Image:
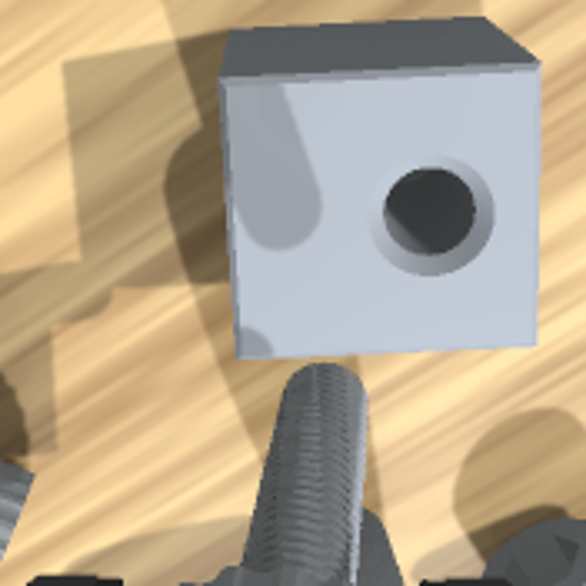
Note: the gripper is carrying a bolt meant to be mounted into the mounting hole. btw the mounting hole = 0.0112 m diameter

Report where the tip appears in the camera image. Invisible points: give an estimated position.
(325, 400)
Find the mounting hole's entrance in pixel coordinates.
(431, 216)
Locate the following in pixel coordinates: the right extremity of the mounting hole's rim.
(477, 206)
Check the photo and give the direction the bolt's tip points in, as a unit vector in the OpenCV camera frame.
[0.11, -0.29, 0.95]
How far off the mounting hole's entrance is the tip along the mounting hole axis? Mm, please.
16.1 mm
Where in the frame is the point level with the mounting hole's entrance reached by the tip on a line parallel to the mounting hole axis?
(320, 344)
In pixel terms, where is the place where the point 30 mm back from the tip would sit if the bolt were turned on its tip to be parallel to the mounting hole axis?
(338, 547)
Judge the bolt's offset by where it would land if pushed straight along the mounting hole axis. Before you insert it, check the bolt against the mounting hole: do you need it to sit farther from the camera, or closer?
Closer
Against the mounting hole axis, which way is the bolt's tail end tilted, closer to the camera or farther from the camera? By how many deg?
Closer, 2°
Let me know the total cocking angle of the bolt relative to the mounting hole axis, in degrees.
6°
